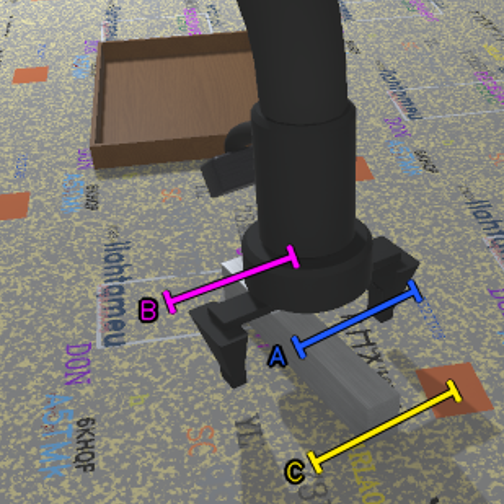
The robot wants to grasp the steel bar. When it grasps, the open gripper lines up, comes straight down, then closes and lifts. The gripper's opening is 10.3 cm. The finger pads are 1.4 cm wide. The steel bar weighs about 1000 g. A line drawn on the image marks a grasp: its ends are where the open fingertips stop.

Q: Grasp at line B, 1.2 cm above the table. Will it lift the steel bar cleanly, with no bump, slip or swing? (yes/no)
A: no
